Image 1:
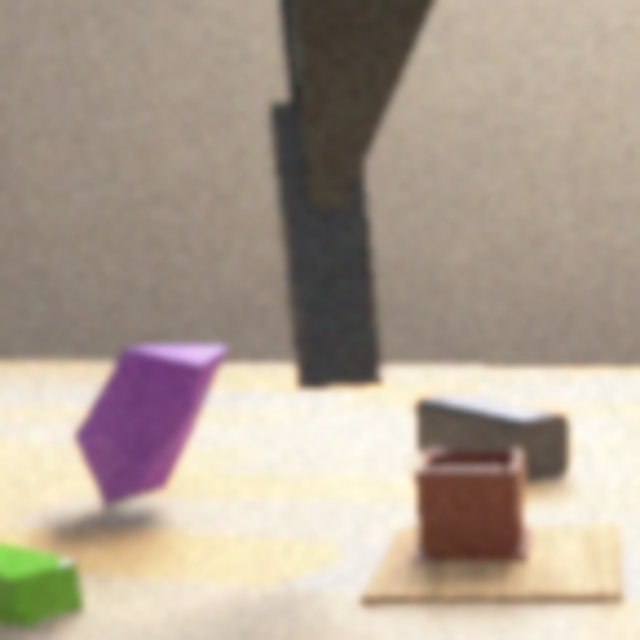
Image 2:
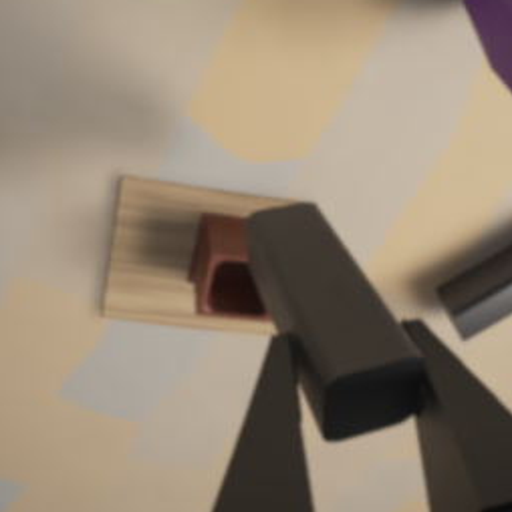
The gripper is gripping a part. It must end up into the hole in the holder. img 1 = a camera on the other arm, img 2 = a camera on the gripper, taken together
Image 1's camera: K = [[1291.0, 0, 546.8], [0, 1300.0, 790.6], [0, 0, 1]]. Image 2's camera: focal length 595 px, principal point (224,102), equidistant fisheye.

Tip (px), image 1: (339,388)
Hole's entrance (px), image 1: (470,460)
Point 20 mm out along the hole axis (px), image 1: (466,376)
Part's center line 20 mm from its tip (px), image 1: (331,300)
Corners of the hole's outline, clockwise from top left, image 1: (432,452), (515,451), (510,468), (422,469)
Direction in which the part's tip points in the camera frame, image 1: [0.05, 0.94, 0.33]
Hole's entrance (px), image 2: (242,290)
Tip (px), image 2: (283,237)
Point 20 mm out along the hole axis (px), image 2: (250,331)
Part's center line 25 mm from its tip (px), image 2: (313,292)
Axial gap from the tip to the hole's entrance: 17.4 mm
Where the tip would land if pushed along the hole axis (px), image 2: (273,206)
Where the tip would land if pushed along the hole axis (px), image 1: (346,460)
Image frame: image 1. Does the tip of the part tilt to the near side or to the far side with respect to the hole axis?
Near side
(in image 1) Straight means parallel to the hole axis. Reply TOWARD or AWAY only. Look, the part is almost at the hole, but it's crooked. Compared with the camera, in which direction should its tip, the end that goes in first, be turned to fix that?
AWAY
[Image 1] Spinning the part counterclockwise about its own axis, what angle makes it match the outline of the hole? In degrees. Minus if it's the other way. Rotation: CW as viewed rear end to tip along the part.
-16
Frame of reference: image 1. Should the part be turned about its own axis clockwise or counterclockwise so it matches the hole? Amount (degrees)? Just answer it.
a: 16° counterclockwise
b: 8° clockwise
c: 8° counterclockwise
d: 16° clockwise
d
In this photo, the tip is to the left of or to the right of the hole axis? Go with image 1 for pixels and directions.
Left
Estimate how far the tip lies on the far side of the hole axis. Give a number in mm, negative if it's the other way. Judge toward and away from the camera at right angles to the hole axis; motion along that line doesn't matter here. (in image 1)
6.7
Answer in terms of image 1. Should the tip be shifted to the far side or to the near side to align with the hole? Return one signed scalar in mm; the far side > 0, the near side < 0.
-6.7
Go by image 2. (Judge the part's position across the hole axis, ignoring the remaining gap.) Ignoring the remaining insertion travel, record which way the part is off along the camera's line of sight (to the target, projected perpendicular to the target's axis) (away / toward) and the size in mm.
Toward, 27.7 mm
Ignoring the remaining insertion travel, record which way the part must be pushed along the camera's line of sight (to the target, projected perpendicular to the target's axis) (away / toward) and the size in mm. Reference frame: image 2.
Away, 27.7 mm
